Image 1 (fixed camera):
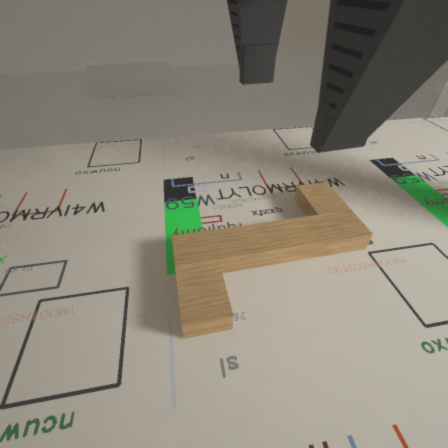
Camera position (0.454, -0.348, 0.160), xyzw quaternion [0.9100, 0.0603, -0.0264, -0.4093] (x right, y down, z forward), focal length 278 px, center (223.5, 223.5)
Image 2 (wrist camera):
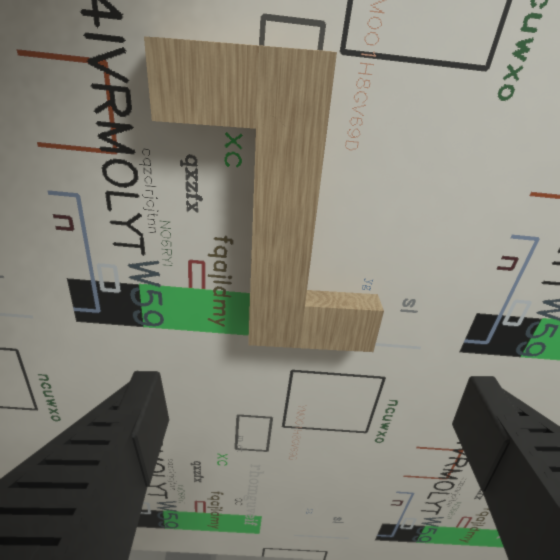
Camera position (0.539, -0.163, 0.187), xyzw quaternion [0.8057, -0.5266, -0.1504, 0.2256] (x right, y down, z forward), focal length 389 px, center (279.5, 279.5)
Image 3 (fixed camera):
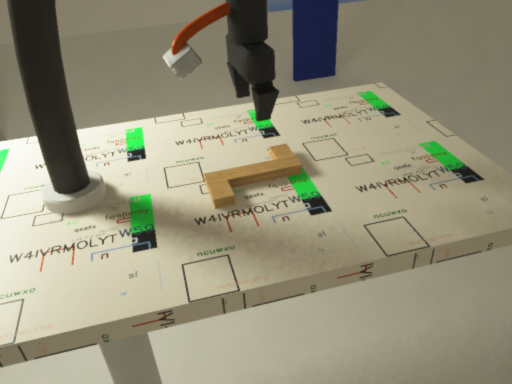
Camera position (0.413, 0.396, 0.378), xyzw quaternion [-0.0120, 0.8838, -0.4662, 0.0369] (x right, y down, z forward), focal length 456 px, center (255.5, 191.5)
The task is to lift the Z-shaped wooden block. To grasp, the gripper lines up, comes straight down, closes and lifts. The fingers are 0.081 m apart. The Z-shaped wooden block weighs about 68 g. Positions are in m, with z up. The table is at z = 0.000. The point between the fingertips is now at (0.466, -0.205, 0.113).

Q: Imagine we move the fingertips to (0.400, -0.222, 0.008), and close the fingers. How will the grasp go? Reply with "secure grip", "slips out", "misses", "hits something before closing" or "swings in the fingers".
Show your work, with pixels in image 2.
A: Open fingertips: (210, 337) and (346, 340)
Their height above the table: 0.008 m
Way in: a finger hits the Z-shaped wooden block at (359, 350).
Answer: hits something before closing
